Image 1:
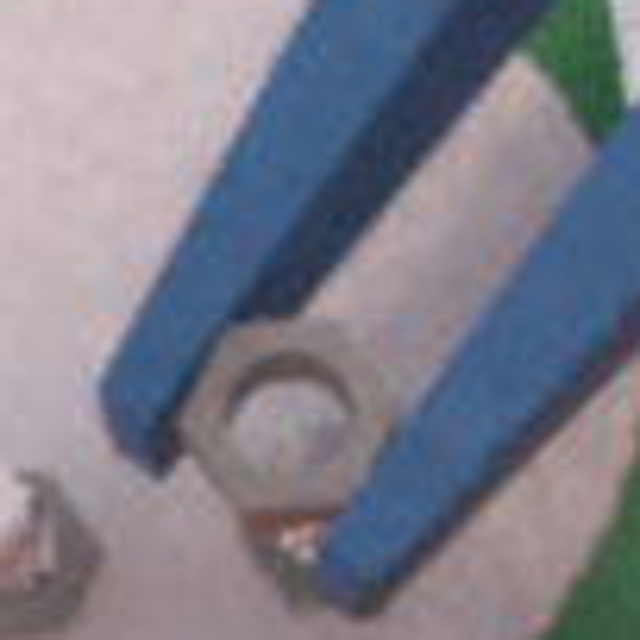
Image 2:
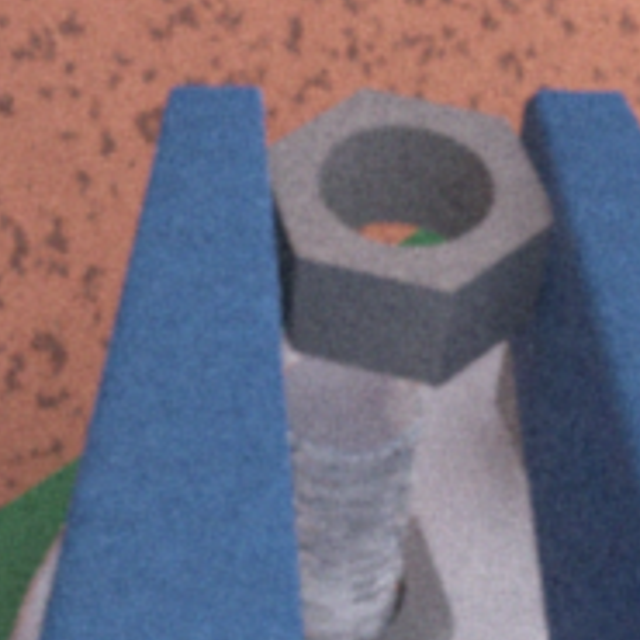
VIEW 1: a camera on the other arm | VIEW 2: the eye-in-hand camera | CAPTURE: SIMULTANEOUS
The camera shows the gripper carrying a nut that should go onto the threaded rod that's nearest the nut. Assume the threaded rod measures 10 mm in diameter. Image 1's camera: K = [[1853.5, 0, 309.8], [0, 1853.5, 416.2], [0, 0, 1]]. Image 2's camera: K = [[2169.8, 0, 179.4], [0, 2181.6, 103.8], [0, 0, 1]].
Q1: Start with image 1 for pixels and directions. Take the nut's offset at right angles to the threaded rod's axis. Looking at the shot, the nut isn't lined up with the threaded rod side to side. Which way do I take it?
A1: Right

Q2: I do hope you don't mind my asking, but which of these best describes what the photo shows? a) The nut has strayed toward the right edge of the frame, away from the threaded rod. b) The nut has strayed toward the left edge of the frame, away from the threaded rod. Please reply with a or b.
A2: b

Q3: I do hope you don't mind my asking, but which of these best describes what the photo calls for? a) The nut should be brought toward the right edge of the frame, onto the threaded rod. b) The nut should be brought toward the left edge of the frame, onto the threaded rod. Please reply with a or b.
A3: a
